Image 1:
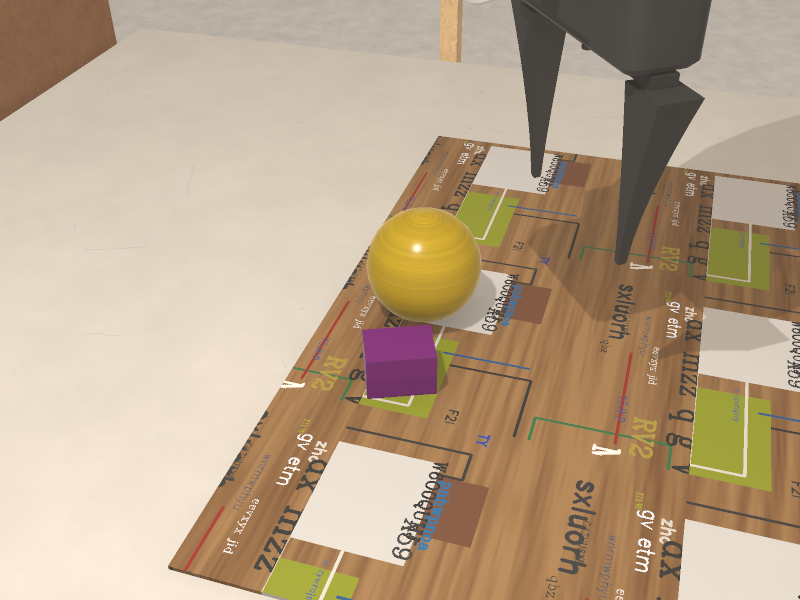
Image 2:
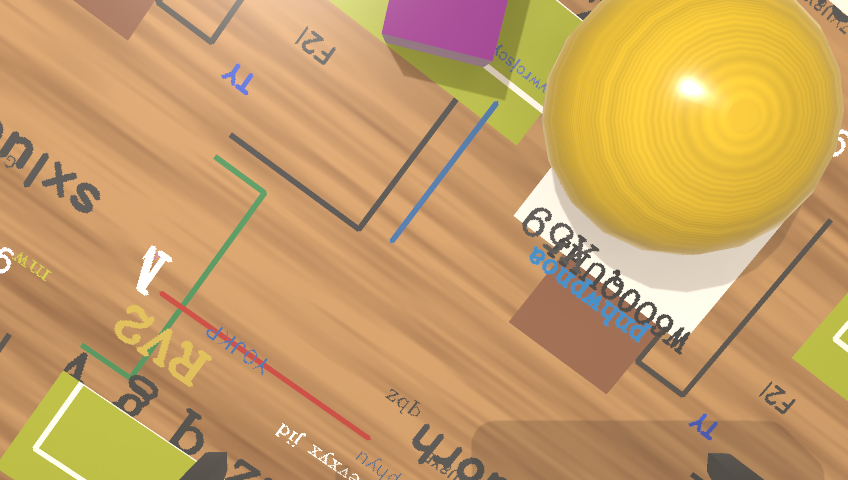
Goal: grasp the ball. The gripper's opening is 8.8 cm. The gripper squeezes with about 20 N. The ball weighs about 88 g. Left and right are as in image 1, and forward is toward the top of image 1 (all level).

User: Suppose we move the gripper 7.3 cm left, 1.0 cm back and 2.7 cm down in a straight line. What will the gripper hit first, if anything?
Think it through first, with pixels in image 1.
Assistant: Path of the gripper's tip: (574, 216) to (433, 272)
Height above the table: 8.2 cm to 5.5 cm
After 5.5 cm, a finger hits the ball at (442, 214).
Answer: The ball
